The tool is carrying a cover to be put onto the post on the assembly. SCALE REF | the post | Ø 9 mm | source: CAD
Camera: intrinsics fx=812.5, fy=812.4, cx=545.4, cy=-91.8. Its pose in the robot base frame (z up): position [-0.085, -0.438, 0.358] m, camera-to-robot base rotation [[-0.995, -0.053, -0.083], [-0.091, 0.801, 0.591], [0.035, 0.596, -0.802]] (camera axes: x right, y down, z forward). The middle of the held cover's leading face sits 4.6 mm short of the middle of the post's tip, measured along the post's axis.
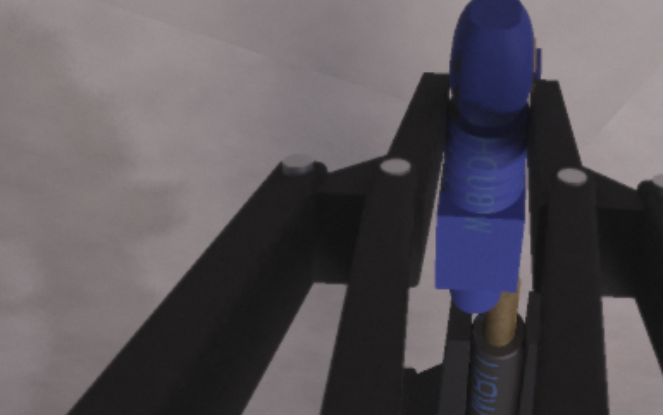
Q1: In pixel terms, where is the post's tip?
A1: (503, 281)
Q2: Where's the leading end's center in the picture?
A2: (475, 289)
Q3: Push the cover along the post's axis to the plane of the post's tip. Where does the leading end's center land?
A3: (474, 300)
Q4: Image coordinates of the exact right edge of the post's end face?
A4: (520, 283)
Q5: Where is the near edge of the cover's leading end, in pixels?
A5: (473, 314)
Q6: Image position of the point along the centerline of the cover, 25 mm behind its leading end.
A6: (480, 227)
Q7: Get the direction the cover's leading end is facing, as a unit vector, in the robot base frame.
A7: [0.00, 1.00, 0.06]
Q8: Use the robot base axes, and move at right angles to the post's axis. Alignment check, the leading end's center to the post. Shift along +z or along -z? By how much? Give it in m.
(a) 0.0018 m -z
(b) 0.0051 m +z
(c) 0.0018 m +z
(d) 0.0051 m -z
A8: d
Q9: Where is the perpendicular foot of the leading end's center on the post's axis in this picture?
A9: (505, 271)
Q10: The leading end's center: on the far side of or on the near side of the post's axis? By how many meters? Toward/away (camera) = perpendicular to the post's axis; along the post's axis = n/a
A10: 0.0056 m to the near side
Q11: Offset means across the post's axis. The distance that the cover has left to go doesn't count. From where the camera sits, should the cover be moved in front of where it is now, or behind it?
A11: behind
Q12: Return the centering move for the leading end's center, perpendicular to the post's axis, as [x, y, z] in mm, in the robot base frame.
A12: [-7.4, 0.3, -5.1]
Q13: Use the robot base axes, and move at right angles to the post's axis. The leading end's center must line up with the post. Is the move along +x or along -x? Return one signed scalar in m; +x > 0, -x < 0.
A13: -0.0074
